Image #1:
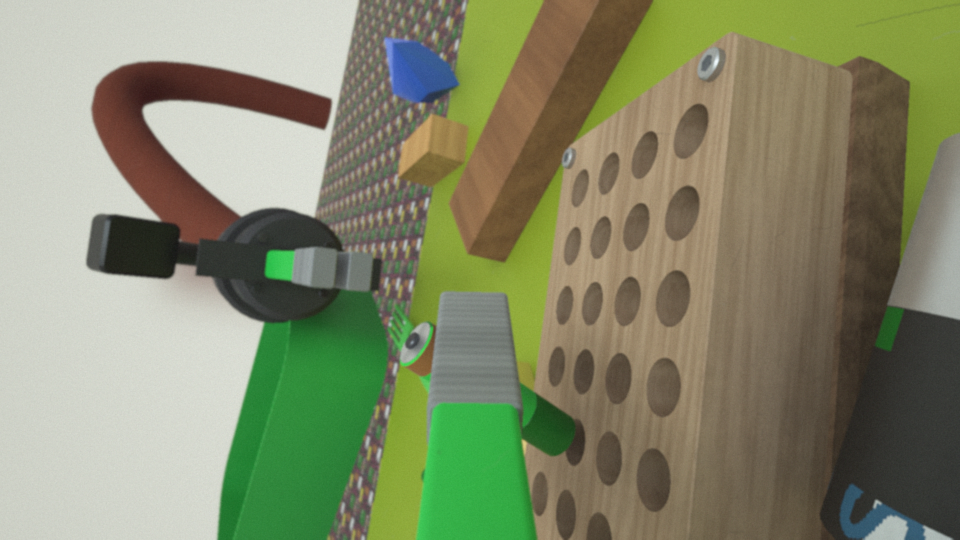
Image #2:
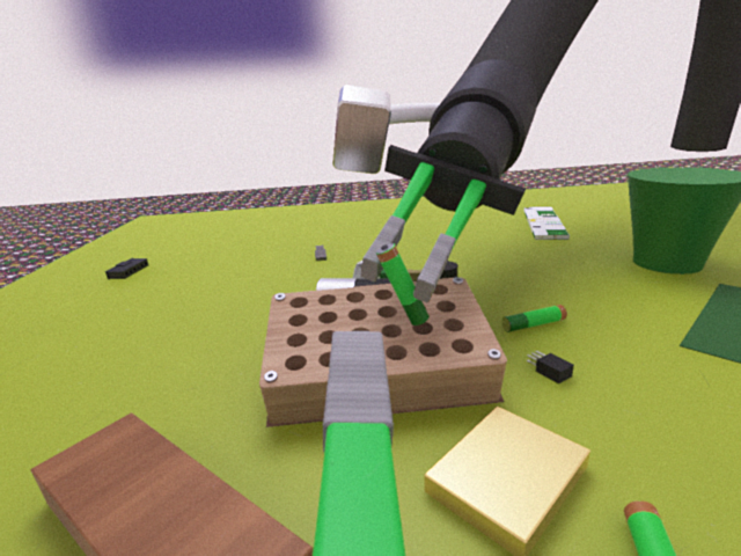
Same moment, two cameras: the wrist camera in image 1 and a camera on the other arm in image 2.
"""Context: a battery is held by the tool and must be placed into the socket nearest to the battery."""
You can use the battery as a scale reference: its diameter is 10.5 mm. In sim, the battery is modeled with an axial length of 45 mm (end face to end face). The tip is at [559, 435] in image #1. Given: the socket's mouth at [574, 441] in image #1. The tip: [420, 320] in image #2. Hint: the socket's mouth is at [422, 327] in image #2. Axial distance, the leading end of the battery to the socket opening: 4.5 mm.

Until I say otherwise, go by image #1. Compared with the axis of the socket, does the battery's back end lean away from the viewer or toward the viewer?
toward
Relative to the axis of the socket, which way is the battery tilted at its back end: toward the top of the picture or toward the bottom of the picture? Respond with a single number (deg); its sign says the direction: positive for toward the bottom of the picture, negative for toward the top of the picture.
-19.9
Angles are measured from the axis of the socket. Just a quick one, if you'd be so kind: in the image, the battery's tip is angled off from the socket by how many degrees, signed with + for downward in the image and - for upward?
+19.9°
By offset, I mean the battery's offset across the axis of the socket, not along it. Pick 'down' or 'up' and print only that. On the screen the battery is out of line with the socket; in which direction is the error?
up
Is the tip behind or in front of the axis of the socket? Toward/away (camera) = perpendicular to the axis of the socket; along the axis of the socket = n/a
in front
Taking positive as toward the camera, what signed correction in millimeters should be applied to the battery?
-1.2 mm
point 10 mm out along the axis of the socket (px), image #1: [535, 437]
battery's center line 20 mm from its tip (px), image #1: [498, 396]
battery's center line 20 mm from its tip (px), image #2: [404, 288]
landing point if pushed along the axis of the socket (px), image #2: [420, 326]
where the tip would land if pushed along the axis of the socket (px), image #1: [577, 437]
